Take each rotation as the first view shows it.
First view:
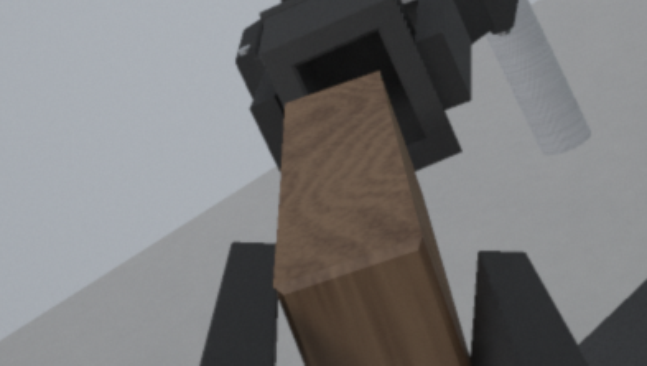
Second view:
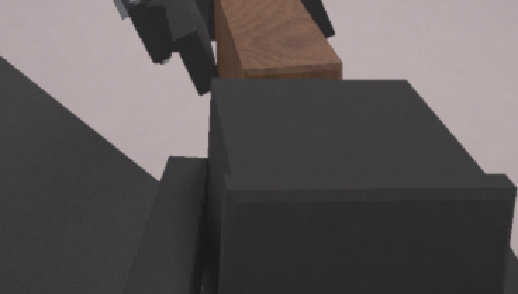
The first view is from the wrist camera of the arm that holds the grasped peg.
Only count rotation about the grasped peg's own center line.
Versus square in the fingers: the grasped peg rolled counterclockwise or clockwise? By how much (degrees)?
22 degrees counterclockwise
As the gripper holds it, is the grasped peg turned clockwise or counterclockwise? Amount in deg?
22 degrees counterclockwise
